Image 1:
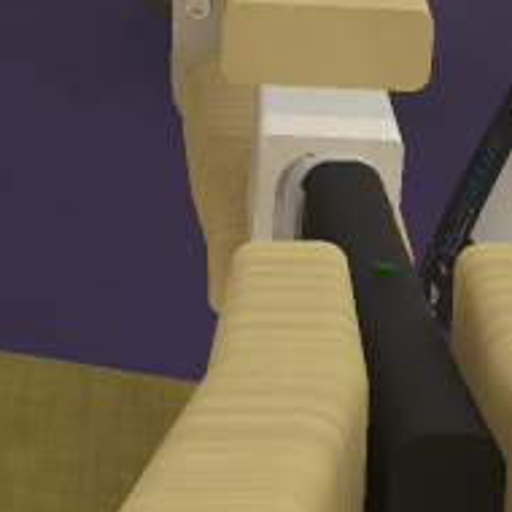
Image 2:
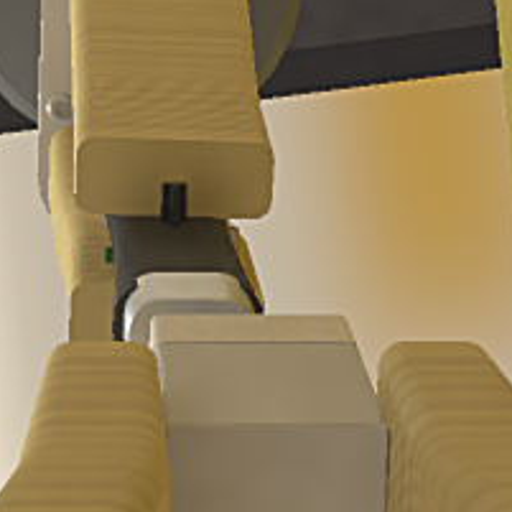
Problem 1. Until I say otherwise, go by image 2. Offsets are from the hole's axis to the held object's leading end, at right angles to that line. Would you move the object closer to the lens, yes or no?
No
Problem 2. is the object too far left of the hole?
yes
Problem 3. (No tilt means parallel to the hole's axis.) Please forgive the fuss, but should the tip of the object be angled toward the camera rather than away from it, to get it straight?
No
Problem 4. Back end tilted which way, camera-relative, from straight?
Away from the camera.
